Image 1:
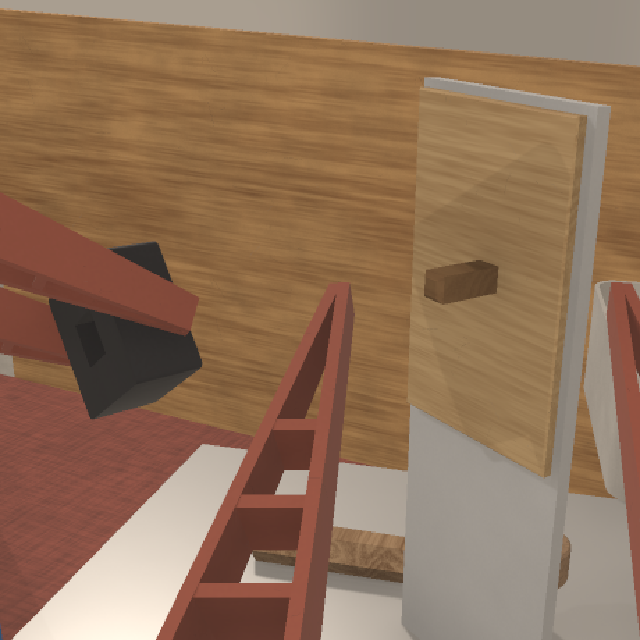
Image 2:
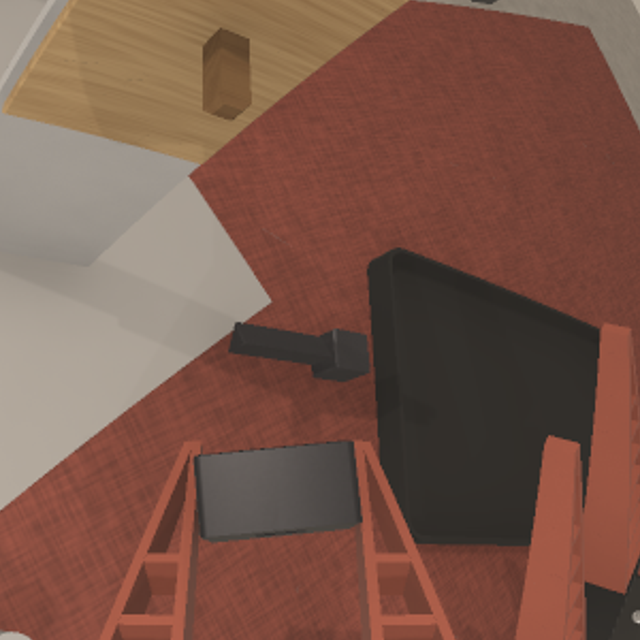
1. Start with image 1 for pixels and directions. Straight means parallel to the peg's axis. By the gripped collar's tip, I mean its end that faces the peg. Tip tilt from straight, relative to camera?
3.5° away from the camera.
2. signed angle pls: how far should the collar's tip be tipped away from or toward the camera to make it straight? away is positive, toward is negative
-3.5°
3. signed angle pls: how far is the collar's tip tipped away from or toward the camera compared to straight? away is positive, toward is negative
+3.5°
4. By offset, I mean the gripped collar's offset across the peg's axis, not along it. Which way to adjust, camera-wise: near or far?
Far.
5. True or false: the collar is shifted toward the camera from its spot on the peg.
True
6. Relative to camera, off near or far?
Near
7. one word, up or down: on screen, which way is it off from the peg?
up
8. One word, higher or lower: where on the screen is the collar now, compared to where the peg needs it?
higher
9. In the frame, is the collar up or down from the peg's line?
It's up from the line in the frame.
